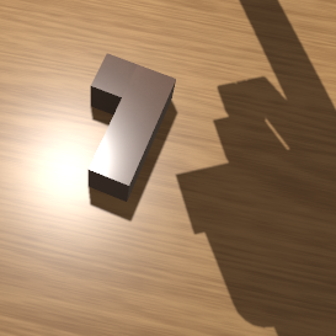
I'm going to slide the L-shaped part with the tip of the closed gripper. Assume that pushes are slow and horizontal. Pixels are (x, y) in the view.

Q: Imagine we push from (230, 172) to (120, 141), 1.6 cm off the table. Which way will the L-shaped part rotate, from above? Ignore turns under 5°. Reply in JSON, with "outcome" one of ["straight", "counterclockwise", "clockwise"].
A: {"outcome": "clockwise"}
